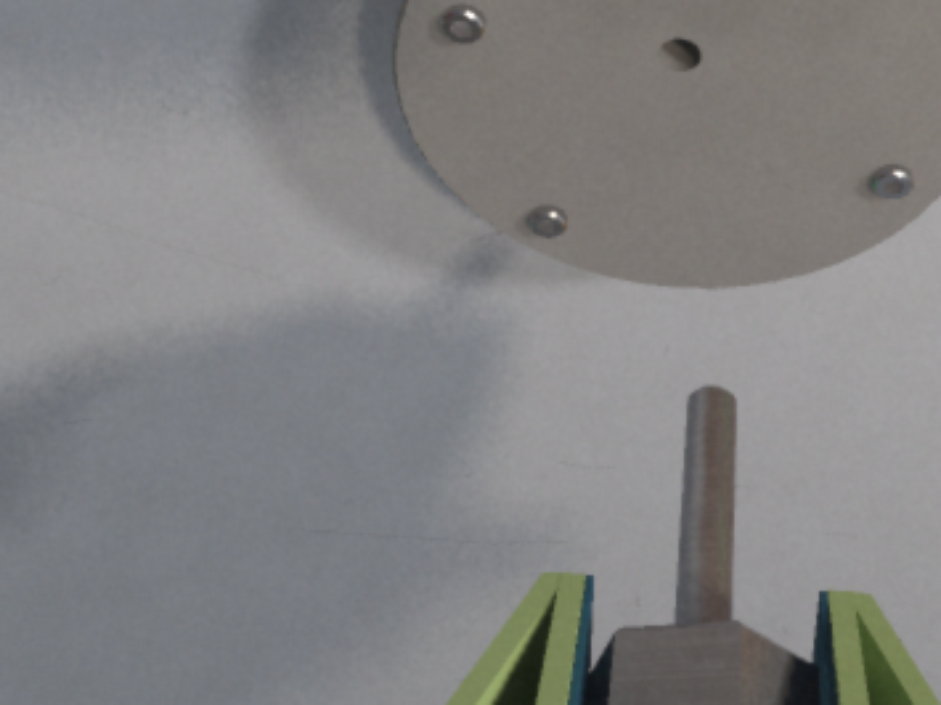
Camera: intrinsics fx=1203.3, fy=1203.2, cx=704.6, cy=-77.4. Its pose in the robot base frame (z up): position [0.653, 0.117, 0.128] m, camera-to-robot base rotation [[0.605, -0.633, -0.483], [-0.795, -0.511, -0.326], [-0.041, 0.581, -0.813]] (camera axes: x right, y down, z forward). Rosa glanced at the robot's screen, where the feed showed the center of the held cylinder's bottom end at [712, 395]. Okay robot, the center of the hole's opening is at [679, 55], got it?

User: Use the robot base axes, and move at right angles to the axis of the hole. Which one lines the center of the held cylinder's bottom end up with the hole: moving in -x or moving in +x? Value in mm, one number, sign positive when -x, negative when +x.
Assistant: -0.5
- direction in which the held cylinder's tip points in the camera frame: [0.04, -0.58, 0.81]
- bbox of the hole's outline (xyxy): [657, 38, 701, 71]
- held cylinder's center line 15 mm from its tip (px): [706, 554]

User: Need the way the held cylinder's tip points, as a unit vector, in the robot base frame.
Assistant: [0.00, 0.00, -1.00]

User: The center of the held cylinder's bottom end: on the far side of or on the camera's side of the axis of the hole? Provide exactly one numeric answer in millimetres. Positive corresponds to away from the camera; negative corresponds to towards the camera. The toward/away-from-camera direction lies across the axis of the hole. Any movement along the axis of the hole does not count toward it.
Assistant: 4.5
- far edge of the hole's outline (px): [678, 71]
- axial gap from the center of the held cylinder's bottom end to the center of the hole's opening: 42.6 mm
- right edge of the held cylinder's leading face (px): [729, 396]
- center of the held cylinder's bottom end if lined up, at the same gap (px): [653, 362]
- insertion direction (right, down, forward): [0.04, -0.58, 0.81]
